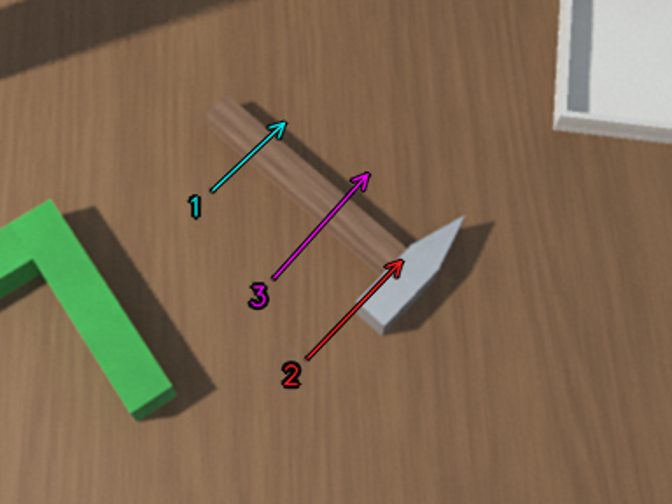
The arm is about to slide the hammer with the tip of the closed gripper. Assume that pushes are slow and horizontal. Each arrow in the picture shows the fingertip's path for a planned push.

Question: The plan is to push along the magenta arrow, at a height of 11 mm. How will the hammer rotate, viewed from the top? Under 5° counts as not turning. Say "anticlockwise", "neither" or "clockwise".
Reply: clockwise
